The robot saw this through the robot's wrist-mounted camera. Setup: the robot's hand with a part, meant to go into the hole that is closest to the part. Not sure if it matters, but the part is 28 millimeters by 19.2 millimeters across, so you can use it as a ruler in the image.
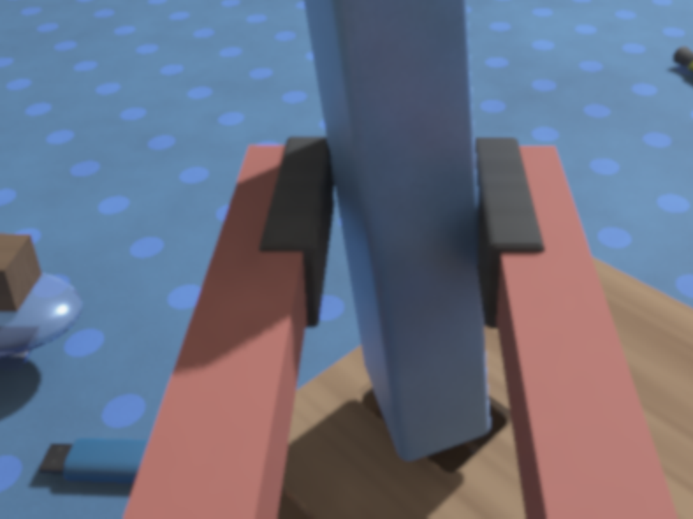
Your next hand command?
Swing the part's tail end 4 deg right and 4 deg farther from the camera, pivoting on its tip. Roll it 26 deg counterclockwise, as seen from its tail end. Shift the part 2 mm right and 4 mm farther from the camera. Then push it straight in.
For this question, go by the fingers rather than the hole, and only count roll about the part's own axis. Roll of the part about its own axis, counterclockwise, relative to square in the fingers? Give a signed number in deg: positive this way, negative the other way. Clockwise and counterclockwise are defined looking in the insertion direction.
19
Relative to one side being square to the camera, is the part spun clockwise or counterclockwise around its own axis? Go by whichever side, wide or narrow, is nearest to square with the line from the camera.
counterclockwise
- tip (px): (424, 392)
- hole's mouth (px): (433, 406)
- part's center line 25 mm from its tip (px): (414, 306)
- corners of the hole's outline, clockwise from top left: (356, 395), (417, 349), (512, 416), (451, 473)
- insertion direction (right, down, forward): [0.02, 0.89, 0.47]
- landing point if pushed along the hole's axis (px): (424, 421)
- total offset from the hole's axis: 4 mm
